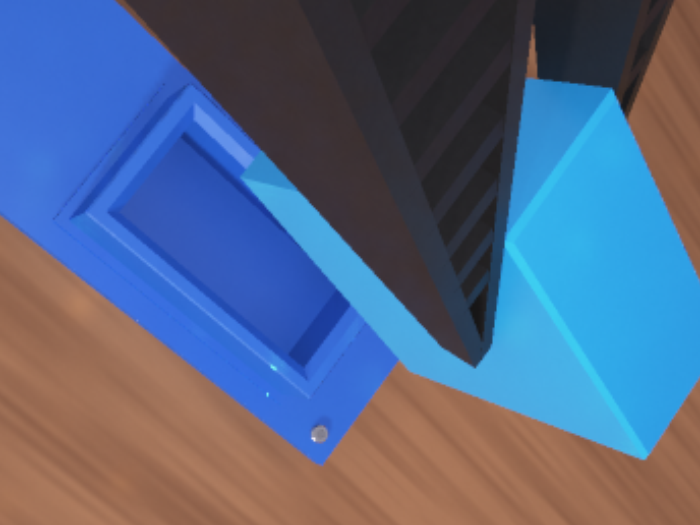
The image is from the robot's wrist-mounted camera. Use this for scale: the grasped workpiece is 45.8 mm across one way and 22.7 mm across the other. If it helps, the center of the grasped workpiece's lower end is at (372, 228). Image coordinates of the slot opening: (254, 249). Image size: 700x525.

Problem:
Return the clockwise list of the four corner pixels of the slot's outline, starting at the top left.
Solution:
(196, 118), (371, 282), (307, 368), (121, 211)
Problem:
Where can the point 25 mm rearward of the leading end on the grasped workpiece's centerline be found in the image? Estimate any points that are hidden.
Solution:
(483, 257)
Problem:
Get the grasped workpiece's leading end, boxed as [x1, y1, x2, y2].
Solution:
[243, 63, 474, 364]
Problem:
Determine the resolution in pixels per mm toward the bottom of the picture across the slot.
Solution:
5.2
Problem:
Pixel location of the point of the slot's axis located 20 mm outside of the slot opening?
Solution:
(287, 244)
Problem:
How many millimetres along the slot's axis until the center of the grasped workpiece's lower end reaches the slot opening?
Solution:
58.8 mm
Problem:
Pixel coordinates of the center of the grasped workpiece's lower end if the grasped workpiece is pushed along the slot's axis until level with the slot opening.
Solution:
(255, 247)
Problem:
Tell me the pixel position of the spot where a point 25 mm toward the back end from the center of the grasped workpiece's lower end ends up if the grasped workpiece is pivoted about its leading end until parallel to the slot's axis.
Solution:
(446, 215)
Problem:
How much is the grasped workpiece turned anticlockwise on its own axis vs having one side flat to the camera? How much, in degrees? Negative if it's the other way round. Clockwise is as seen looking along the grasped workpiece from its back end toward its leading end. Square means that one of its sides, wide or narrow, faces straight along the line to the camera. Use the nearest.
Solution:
-31.0
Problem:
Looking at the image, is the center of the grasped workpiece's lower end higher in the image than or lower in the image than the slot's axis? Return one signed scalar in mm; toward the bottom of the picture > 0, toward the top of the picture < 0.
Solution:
-0.3
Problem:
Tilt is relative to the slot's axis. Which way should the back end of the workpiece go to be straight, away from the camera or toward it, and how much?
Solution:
Toward the camera, 13.4 degrees.
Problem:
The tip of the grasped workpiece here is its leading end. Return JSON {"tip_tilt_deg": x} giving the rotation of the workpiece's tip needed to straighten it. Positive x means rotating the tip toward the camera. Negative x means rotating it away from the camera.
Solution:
{"tip_tilt_deg": -13.4}
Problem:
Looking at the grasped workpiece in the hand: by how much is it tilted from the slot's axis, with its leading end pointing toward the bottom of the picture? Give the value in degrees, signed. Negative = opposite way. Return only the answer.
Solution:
-14.8
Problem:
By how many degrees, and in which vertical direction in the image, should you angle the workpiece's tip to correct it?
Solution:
14.8° down
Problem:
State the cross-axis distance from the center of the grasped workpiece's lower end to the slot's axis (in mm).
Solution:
0.4
